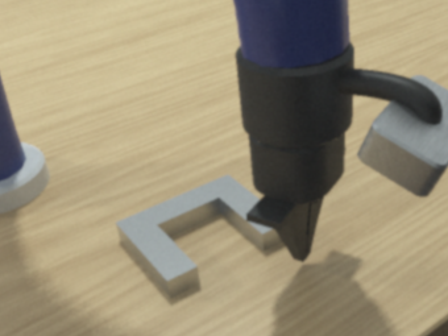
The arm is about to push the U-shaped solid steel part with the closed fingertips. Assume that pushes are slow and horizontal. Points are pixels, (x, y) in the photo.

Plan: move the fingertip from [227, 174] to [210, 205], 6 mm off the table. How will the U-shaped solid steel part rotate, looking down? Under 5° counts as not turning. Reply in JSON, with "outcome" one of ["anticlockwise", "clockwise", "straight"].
{"outcome": "clockwise"}
